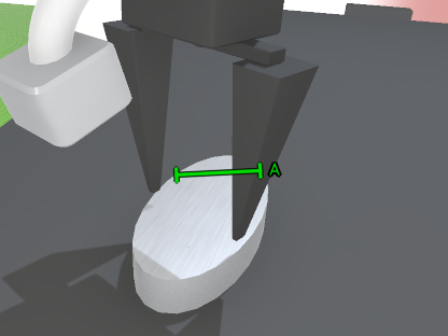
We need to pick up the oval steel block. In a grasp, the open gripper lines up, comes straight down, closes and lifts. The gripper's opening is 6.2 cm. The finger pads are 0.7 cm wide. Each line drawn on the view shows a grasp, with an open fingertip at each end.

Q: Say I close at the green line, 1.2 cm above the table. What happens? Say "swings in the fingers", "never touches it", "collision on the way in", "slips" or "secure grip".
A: slips
